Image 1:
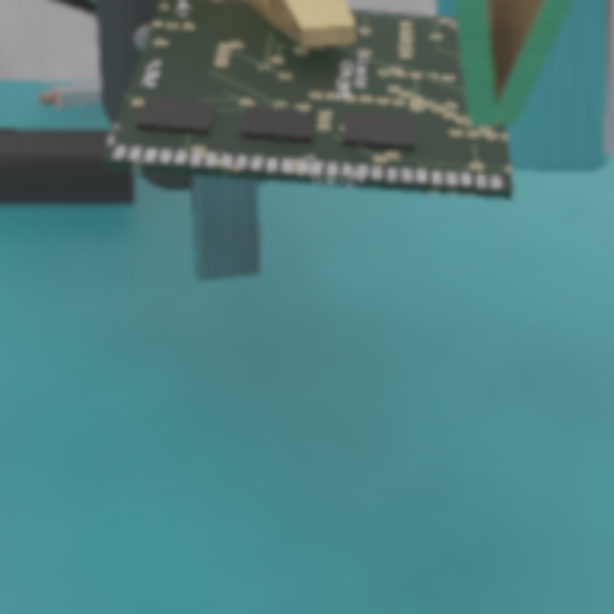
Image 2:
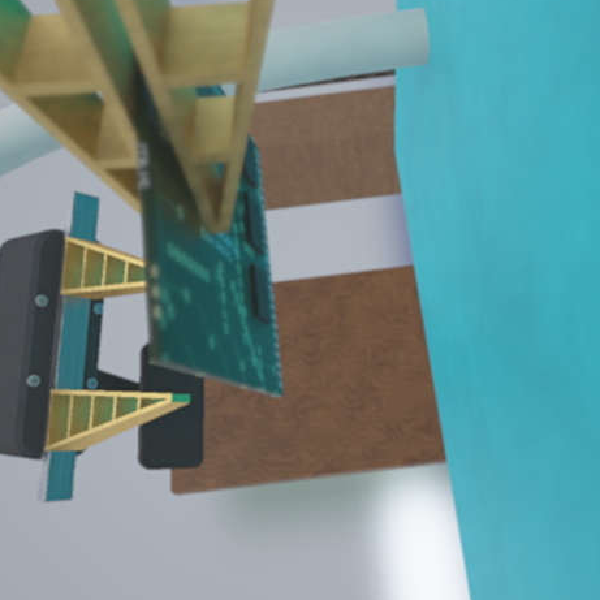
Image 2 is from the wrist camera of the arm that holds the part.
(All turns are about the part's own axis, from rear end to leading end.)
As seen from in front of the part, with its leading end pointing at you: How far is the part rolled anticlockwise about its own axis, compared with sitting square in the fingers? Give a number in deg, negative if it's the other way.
-4
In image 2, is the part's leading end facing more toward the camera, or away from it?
away
